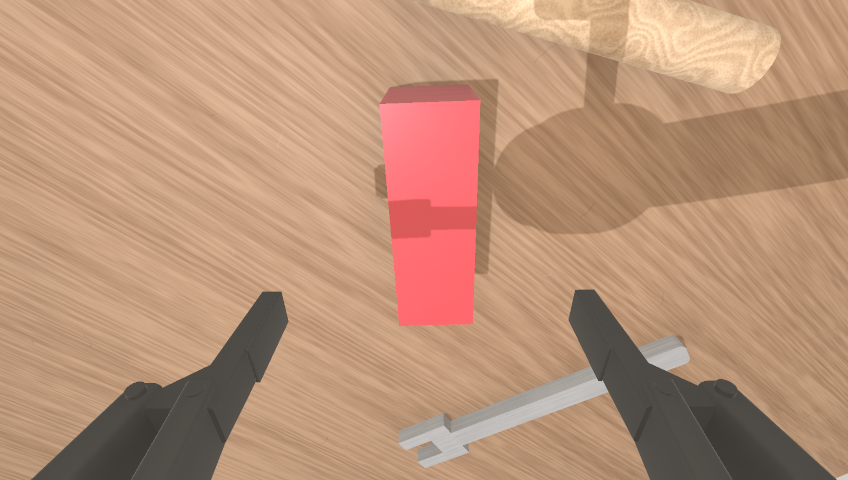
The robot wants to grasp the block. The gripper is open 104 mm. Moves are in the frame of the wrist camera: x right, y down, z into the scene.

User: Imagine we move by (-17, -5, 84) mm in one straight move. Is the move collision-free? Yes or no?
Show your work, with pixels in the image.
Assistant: Path of the gripper's tip: (427, 305) to (397, 272)
Height above the table: 119 mm to 43 mm
Nothing is in the way.
Answer: Yes

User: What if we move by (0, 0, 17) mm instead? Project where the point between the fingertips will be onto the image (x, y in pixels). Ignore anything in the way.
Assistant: (427, 298)

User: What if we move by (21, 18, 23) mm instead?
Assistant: (475, 338)

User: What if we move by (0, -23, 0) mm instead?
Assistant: (427, 241)

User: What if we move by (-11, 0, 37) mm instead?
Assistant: (402, 291)
